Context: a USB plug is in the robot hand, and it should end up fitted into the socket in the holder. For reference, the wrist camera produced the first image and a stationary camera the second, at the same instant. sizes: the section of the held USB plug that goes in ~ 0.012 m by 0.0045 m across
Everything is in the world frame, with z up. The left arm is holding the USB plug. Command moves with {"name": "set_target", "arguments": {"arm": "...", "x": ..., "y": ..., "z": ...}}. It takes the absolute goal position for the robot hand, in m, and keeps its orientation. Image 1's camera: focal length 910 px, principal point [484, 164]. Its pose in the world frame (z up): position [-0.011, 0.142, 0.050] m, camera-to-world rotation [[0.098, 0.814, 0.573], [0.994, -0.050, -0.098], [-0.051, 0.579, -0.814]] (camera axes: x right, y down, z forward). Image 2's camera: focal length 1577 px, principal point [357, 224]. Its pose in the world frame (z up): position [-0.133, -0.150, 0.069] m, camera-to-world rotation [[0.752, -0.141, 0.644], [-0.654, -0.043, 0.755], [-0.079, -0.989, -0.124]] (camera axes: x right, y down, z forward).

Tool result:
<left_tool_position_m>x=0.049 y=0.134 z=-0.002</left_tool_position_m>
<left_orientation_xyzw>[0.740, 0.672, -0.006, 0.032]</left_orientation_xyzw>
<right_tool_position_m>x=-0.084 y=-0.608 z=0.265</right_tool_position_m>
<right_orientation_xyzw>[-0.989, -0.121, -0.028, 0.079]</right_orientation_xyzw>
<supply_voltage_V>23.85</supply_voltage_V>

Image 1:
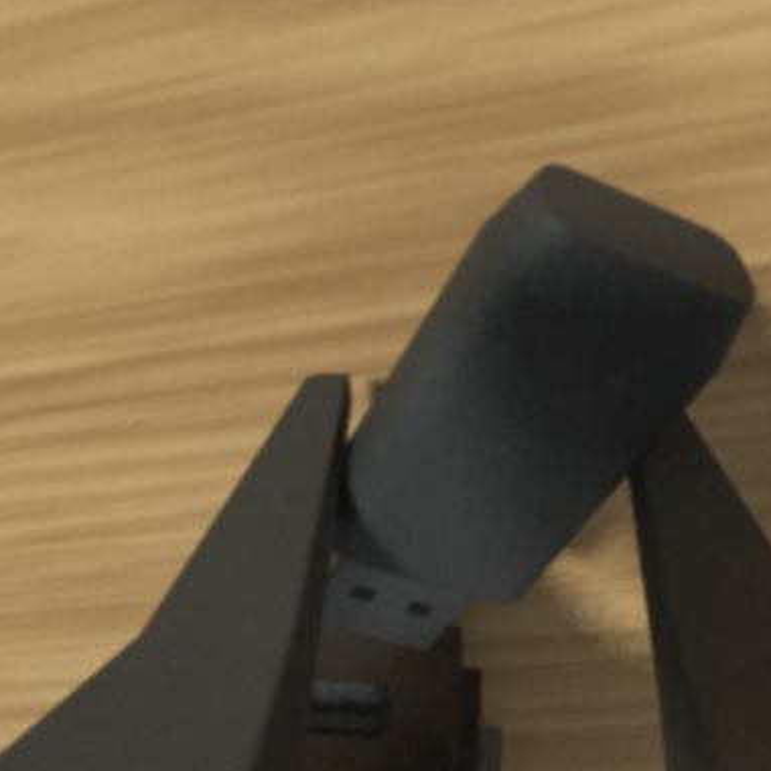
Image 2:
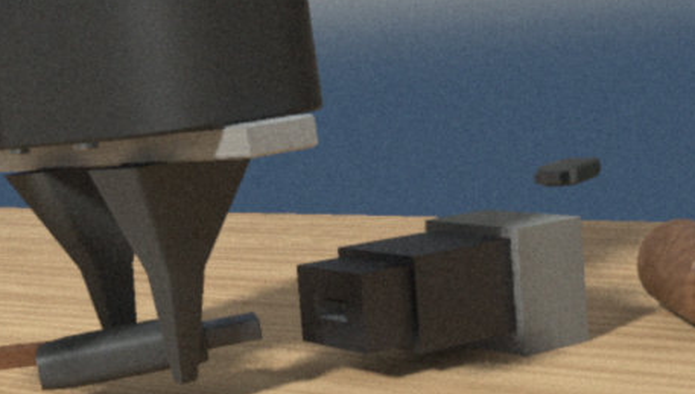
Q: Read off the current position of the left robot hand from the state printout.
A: x=0.049 y=0.134 z=-0.002
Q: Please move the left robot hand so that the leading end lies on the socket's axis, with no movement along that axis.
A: {"name": "set_target", "arguments": {"arm": "left", "x": 0.049, "y": 0.129, "z": -0.001}}
